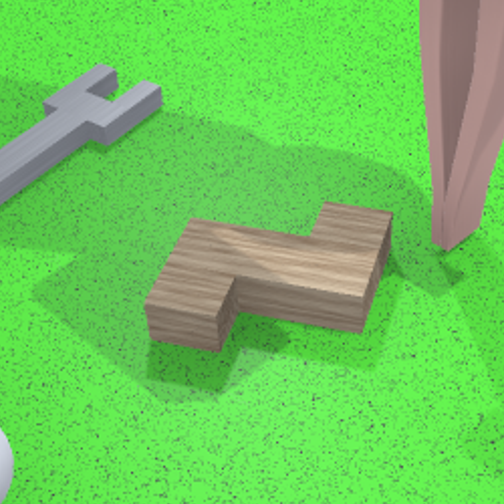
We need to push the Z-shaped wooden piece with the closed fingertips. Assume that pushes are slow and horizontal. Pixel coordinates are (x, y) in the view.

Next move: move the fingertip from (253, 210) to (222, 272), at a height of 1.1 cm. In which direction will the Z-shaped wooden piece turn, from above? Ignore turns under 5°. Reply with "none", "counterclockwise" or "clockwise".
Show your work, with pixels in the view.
In the view, it goes mostly down.
The center of mass is at (274, 274).
The push's line passes left of the center of mass.
Pushing down, left of the center of mass, turns it counterclockwise.
Answer: counterclockwise
